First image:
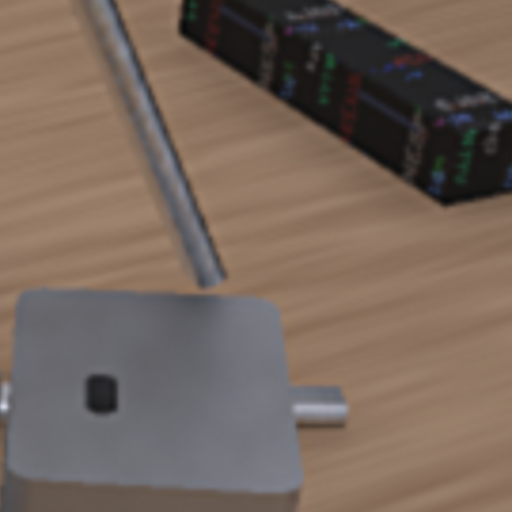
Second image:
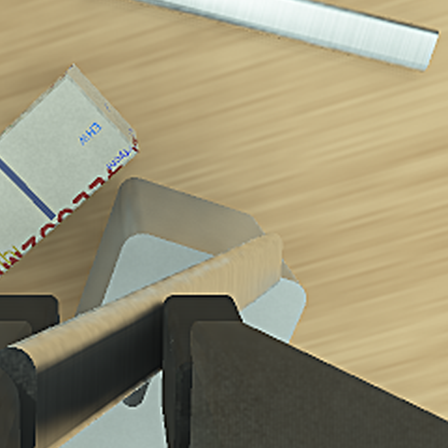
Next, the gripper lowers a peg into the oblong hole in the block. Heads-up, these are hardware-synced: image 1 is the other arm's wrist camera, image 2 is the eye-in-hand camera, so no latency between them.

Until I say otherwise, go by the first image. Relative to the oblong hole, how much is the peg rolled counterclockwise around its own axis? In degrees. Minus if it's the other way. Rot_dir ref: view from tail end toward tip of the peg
+19
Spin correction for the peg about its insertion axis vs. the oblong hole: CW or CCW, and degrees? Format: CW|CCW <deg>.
CW 19
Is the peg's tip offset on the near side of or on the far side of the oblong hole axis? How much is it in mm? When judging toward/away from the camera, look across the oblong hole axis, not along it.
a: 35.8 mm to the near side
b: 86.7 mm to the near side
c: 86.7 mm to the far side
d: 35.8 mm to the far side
d
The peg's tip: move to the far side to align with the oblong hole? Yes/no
no
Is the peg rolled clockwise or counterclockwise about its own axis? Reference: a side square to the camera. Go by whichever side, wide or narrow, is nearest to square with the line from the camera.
counterclockwise
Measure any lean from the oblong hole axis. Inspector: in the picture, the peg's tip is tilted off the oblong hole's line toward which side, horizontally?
Right
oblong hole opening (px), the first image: [101, 393]
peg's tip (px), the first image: [205, 274]
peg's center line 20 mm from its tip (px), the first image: [157, 158]
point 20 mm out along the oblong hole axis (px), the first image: [116, 261]
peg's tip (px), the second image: [270, 260]
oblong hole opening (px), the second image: [137, 383]
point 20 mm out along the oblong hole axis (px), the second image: [141, 438]
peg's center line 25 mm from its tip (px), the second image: [234, 281]
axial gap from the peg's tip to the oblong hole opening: 1.7 mm
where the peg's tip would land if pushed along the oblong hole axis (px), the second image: [268, 257]
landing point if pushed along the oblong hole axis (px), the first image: [203, 284]
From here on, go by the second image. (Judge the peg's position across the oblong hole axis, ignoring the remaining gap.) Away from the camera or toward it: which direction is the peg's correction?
Away from the camera.
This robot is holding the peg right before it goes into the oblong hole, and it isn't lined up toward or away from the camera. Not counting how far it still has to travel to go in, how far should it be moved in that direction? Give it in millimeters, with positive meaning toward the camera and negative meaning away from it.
-19.2 mm
